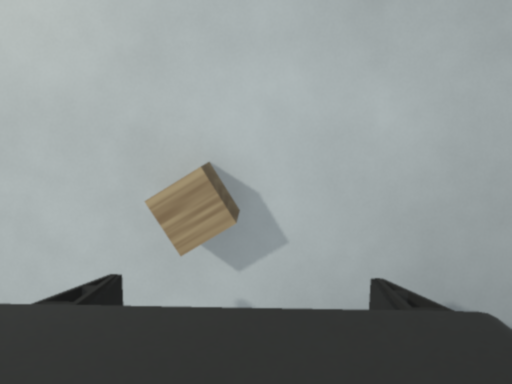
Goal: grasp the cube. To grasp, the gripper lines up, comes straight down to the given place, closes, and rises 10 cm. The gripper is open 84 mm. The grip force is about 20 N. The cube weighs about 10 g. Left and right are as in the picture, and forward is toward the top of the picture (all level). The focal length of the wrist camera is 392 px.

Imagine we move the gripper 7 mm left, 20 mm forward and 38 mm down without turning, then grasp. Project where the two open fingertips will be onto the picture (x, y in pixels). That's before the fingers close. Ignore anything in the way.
(135, 210) and (330, 213)

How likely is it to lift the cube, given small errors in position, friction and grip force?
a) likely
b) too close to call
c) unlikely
a
